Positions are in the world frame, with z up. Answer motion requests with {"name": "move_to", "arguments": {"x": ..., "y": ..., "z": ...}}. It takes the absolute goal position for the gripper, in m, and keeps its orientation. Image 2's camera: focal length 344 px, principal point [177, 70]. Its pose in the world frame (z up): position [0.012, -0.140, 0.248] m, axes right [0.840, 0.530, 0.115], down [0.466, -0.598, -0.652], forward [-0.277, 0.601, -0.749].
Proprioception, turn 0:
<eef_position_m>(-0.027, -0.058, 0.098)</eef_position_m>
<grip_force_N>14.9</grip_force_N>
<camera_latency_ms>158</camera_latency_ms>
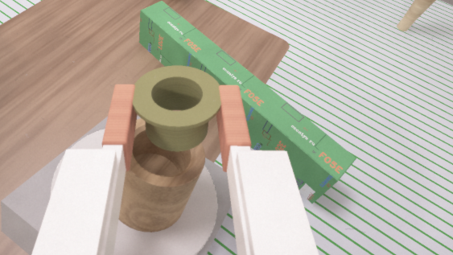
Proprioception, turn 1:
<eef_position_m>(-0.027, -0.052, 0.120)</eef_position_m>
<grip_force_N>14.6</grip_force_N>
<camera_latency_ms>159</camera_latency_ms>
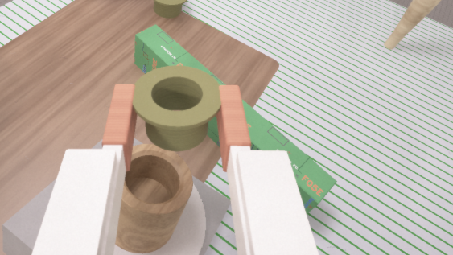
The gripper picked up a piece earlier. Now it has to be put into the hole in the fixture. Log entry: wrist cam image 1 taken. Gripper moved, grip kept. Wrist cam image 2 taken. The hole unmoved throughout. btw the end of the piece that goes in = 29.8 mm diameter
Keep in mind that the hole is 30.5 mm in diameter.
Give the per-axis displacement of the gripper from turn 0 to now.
(0.000, 0.006, 0.022)
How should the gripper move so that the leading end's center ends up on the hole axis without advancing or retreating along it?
{"name": "move_to", "arguments": {"x": -0.029, "y": -0.054, "z": 0.121}}
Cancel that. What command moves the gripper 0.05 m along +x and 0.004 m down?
{"name": "move_to", "arguments": {"x": 0.023, "y": -0.052, "z": 0.116}}
